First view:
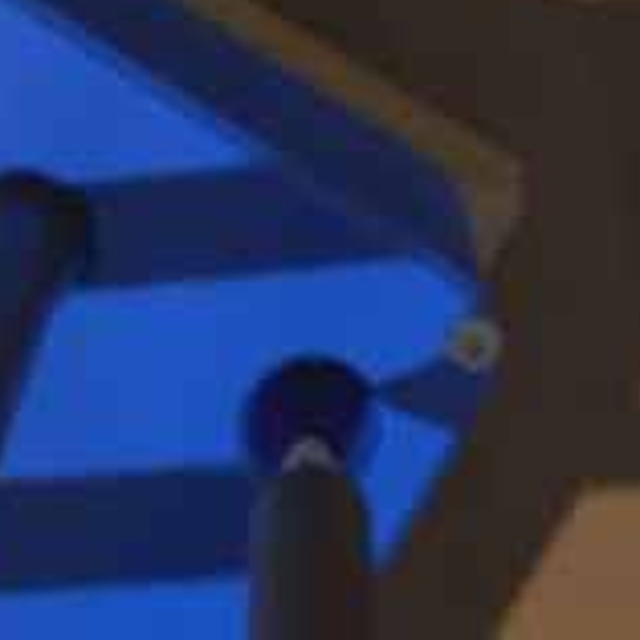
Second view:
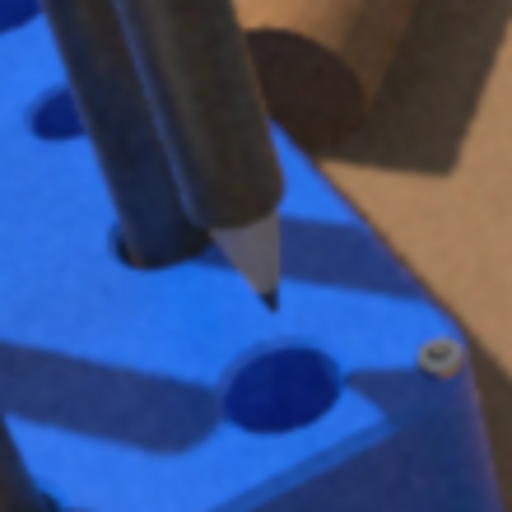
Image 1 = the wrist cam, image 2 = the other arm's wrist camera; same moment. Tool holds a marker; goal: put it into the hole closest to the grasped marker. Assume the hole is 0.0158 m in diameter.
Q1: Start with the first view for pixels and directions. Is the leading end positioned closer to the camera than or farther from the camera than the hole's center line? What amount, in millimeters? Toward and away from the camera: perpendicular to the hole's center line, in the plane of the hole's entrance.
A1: Closer, 3.5 mm
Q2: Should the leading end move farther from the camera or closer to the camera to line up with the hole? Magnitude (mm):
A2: Farther, 3.5 mm
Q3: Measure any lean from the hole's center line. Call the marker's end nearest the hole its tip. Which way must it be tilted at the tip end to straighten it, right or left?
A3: right
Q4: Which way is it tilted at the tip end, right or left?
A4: left
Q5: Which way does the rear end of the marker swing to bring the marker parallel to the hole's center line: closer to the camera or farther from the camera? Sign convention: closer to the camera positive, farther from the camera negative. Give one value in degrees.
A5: 2
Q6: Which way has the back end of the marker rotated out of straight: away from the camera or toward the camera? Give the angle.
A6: Away from the camera, 2°
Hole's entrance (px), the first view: [315, 431]
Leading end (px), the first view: [308, 435]
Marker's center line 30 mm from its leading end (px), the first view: [312, 581]
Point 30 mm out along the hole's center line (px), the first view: [312, 558]
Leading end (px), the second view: [273, 310]
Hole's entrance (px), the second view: [281, 383]
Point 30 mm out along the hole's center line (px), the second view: [222, 202]
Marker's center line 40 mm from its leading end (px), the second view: [192, 57]
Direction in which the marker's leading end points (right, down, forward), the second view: [0.10, 0.63, 0.77]
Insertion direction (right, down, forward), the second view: [0.11, 0.66, 0.74]
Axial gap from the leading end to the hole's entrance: 9.5 mm
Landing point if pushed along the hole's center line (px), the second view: [291, 363]
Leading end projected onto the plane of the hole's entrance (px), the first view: [309, 399]
